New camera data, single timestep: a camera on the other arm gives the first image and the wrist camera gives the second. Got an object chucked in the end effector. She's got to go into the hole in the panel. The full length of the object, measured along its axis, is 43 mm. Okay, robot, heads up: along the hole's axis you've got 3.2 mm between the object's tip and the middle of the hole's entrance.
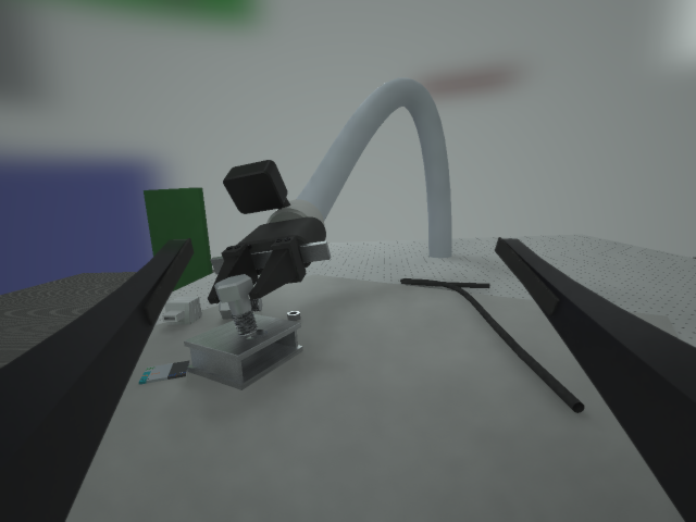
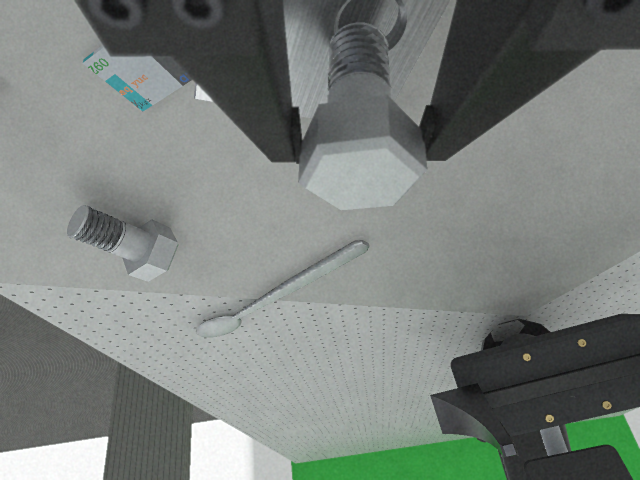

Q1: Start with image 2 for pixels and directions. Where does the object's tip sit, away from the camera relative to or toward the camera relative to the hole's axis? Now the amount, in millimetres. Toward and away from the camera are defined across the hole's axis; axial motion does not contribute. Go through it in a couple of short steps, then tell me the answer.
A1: Image 2: tip at (358, 47), hole at (370, 26)
Image 1: tip at (248, 331), hole at (254, 334)
Let g be the gap along the axis, d the offset away from image 2's camera, and s the offset to the right in image 2
s ≈ -4.6 mm
In image 2 it looks 3.5 mm out along the axis: 0.55 g + 0.83 d + 0.03 s = 3.5
In image 1 it looks 2.5 mm out along the axis: 0.93 g - 0.35 d - 0.06 s = 2.5
Solving: g = 3.2 mm, d = 2.2 mm
=> Away, 2.2 mm
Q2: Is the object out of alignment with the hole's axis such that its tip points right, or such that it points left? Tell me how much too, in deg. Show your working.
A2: Tip at (358, 47)
30 mm back along its center line: (360, 135)
If it were straight, that would be at (379, 125)
The difference has a component of 22.0 px left
At about 4.4 px/mm, that's 22.0 / 4.4 = 5.0 mm
Its rear end leans asin(5.0 / 30) = 10° that way, so its tip points right
=> Right, 10°
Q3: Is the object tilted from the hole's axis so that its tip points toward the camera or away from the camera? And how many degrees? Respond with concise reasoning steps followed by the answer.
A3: Tip at (358, 47)
30 mm back along its center line: (360, 135)
If it were straight, that would be at (379, 125)
The difference has a component of 4.4 px away from the camera
At about 3.12 px/mm, that's 4.4 / 3.12 = 1.4 mm
Its rear end leans asin(1.4 / 30) = 3° that way, so its tip points toward the camera
=> Toward, 3°
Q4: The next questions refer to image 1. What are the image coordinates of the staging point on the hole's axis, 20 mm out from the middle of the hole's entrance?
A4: (252, 309)
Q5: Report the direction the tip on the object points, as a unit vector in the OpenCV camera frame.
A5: [0.21, 0.95, 0.25]
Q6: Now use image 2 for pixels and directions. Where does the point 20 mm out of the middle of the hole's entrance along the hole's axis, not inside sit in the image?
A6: (385, 74)
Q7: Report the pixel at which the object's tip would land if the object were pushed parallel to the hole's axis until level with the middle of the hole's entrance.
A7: (356, 40)
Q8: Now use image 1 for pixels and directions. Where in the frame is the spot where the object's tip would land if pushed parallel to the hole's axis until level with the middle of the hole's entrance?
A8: (248, 335)
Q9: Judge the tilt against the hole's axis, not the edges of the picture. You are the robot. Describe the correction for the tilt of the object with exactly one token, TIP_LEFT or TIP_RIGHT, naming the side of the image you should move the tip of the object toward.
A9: TIP_LEFT
